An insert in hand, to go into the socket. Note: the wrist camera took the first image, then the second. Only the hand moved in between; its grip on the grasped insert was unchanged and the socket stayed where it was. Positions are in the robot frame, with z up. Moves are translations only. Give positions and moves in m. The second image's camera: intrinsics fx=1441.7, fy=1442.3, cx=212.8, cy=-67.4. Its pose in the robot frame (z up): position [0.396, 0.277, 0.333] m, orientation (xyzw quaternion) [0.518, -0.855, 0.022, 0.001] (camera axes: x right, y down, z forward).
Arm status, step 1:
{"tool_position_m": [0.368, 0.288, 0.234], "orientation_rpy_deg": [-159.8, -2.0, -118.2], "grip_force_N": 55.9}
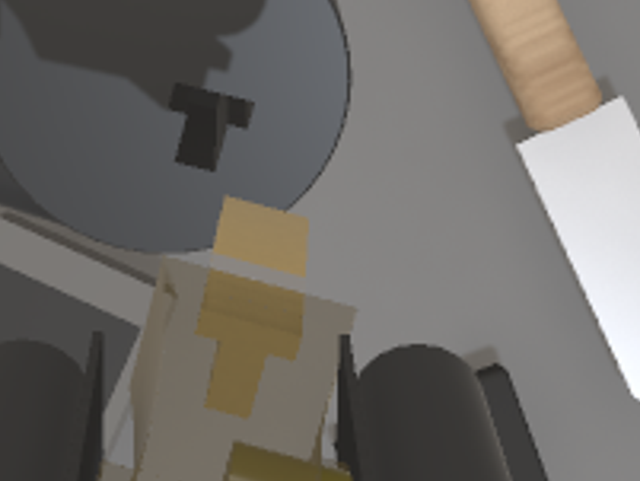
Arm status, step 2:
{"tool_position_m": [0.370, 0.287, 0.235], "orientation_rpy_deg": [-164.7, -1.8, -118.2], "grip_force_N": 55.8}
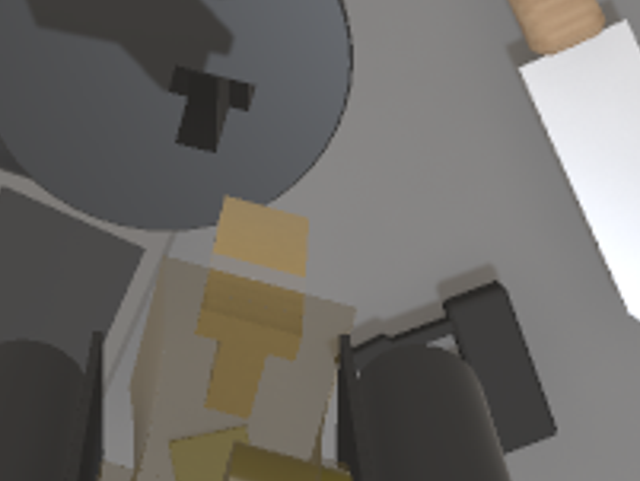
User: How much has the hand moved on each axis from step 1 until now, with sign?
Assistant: [0.002, -0.001, 0.001]
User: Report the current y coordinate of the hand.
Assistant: 0.287 m
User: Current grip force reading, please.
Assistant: 55.8 N
